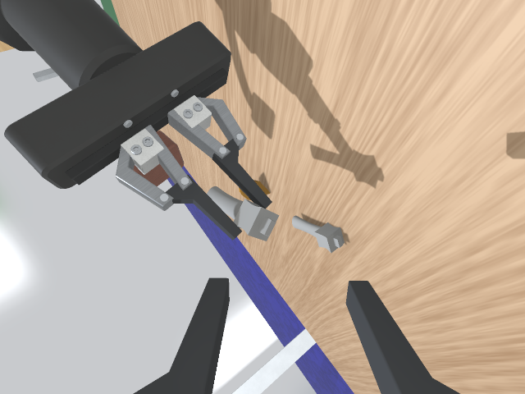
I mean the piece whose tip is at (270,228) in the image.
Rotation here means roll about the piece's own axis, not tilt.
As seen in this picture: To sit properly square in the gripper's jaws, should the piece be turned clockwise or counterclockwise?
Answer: Clockwise
